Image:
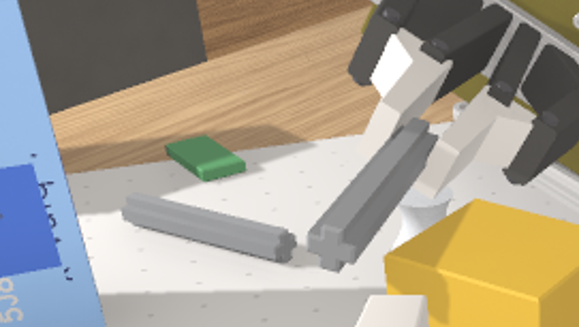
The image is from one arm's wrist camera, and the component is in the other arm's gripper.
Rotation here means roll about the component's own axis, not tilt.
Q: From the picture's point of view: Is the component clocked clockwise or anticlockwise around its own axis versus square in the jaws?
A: anticlockwise

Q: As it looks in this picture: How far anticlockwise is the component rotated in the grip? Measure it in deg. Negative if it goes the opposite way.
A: 18
